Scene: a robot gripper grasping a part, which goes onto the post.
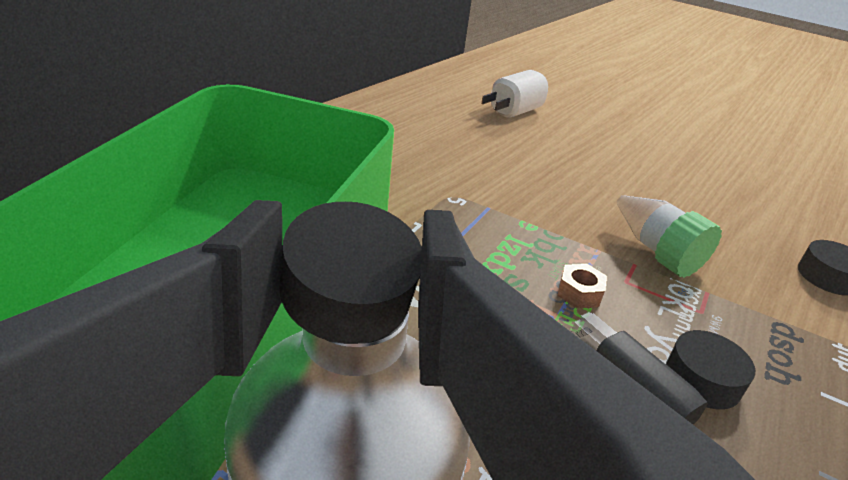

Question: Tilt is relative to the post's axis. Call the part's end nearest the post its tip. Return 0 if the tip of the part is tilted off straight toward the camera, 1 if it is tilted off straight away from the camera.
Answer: 1
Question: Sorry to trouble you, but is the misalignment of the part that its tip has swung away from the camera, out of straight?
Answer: Yes
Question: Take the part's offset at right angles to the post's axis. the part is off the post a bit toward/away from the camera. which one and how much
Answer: toward, 0.9 mm
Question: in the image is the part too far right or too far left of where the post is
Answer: too far left
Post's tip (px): [356, 306]
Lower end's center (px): [346, 289]
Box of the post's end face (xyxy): [304, 274, 407, 343]
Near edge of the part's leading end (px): [342, 344]
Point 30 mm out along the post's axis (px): [362, 196]
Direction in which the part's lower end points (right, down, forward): [-0.21, 0.71, 0.67]
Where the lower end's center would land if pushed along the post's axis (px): [345, 308]
